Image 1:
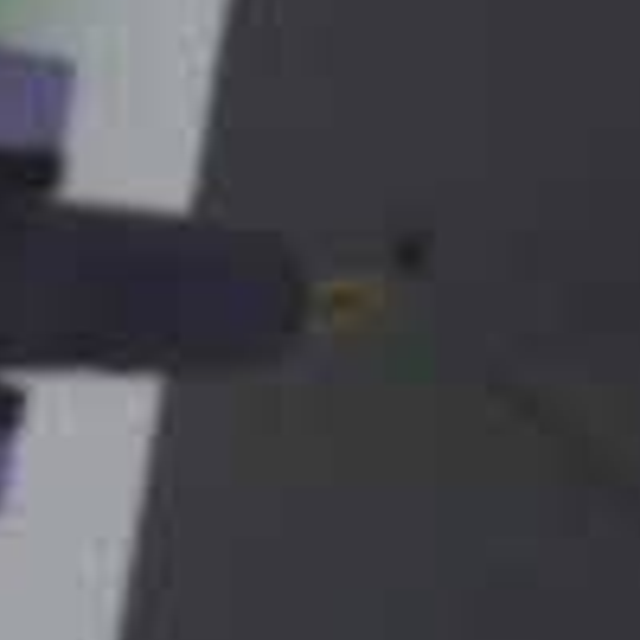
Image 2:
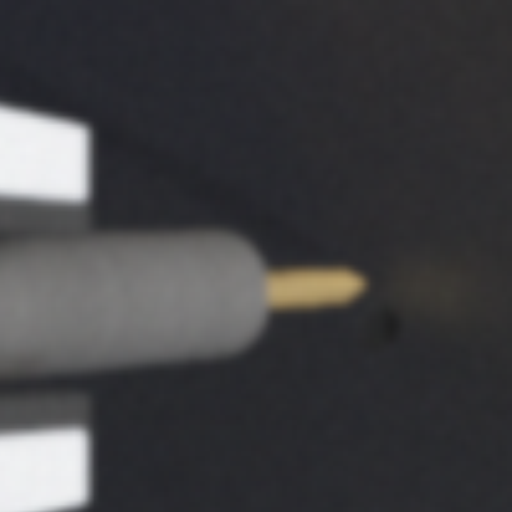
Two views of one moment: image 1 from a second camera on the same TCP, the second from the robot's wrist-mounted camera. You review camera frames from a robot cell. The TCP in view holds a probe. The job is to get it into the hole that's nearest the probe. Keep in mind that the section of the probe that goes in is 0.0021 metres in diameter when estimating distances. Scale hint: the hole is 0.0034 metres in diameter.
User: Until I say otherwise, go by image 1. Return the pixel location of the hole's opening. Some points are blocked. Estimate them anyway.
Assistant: x=418, y=253
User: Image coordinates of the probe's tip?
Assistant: x=397, y=306
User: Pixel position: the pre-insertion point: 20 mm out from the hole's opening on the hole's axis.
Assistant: x=230, y=251
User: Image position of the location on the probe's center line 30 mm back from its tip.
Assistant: x=113, y=289
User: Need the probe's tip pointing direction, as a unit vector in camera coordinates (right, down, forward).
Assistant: [0.51, 0.04, 0.86]
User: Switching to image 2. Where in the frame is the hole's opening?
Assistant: x=377, y=326
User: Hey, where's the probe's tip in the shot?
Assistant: x=362, y=284
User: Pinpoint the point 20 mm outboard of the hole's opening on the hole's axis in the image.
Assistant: x=226, y=327
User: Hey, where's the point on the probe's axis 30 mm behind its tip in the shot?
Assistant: x=100, y=301
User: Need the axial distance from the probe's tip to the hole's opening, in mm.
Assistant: 1.7 mm
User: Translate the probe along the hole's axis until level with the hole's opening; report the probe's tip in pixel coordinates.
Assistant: x=374, y=284
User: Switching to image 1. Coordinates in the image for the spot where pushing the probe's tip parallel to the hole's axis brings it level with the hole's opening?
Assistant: x=412, y=305
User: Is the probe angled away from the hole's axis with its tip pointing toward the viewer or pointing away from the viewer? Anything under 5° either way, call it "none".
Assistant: none
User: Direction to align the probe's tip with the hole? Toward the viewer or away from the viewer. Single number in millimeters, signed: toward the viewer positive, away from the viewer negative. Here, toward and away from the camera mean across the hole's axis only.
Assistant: 0.4
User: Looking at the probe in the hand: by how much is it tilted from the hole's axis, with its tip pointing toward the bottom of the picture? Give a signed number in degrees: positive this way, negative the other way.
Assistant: 2
